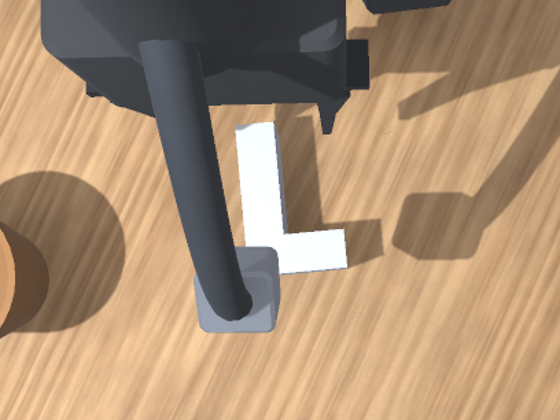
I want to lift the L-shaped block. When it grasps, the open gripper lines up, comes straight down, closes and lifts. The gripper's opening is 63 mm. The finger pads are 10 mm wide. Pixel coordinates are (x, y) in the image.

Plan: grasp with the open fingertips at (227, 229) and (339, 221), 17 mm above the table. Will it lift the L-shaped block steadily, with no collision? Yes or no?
Yes
